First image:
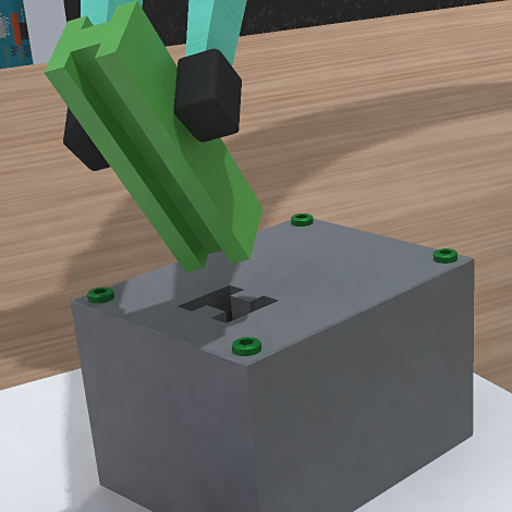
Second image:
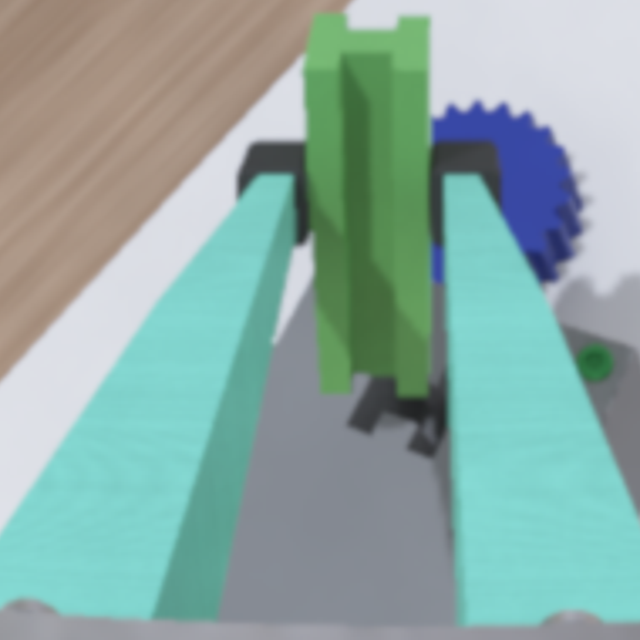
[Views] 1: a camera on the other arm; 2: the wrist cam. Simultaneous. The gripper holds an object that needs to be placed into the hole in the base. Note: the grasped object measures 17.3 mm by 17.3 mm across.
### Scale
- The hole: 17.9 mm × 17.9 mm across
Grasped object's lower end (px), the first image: (224, 240)
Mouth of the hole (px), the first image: (228, 303)
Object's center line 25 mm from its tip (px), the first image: (173, 162)
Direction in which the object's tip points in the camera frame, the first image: [0.37, 0.59, 0.72]
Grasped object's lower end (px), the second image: (377, 360)
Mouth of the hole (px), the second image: (410, 398)
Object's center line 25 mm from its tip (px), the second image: (373, 239)
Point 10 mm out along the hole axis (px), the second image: (394, 377)
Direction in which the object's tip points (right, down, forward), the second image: [0.00, 0.88, 0.47]
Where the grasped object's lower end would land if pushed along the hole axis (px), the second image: (405, 396)
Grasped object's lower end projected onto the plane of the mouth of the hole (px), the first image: (230, 304)
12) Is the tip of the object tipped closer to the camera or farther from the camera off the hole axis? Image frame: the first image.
Farther
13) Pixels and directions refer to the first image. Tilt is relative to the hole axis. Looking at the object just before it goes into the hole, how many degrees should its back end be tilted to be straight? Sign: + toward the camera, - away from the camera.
-20°
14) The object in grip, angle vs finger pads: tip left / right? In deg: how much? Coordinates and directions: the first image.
0 deg
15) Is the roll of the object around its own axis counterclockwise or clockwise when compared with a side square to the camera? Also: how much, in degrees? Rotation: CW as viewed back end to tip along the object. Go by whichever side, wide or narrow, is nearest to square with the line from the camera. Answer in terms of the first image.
34 deg clockwise
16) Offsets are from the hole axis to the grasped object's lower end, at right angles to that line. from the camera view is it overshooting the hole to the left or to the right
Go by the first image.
to the right
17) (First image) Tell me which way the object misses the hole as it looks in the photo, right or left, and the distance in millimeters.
Right, 0.7 millimeters
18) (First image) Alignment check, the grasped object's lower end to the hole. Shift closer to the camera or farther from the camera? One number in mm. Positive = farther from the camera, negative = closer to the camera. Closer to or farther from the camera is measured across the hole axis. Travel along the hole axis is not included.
0.9
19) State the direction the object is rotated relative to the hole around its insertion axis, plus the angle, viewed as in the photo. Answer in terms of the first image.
counterclockwise, 28°
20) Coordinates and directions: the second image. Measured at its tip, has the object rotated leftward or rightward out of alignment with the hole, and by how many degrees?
Leftward, 14°
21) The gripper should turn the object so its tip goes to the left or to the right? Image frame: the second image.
So the tip goes to the right.
